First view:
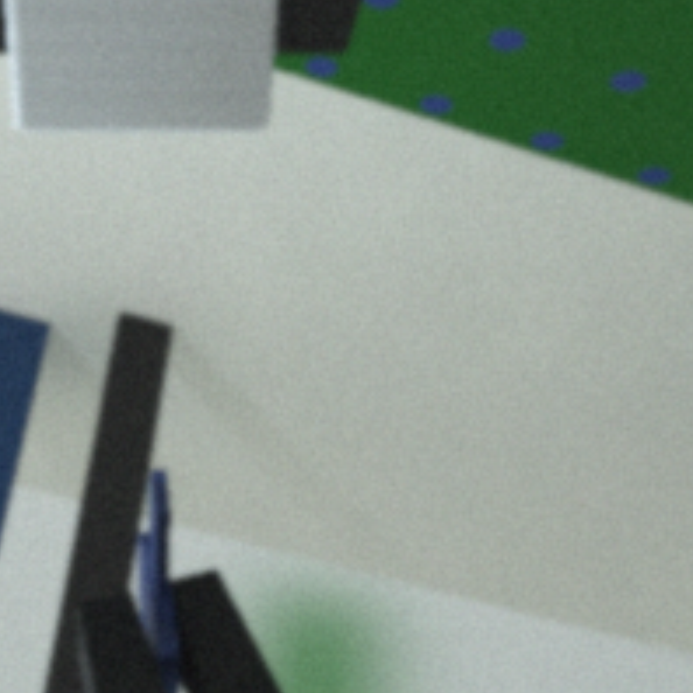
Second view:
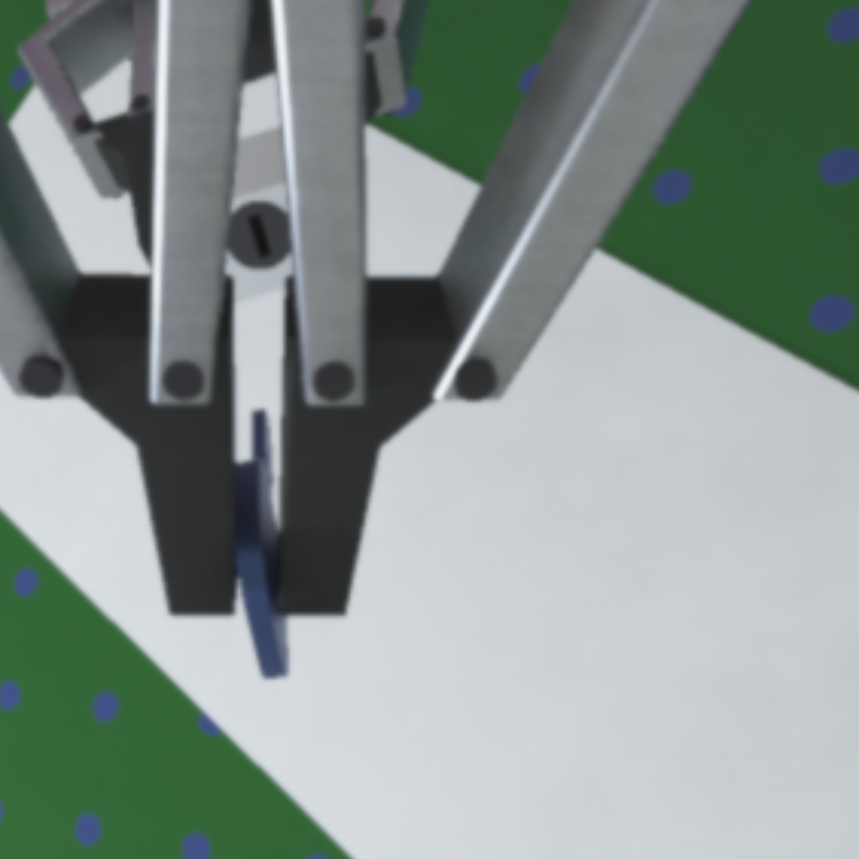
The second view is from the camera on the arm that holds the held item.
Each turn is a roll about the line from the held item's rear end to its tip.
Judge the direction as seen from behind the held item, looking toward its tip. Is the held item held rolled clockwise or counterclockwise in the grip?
Counterclockwise
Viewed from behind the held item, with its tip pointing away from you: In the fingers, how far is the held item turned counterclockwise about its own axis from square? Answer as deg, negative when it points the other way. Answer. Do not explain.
10
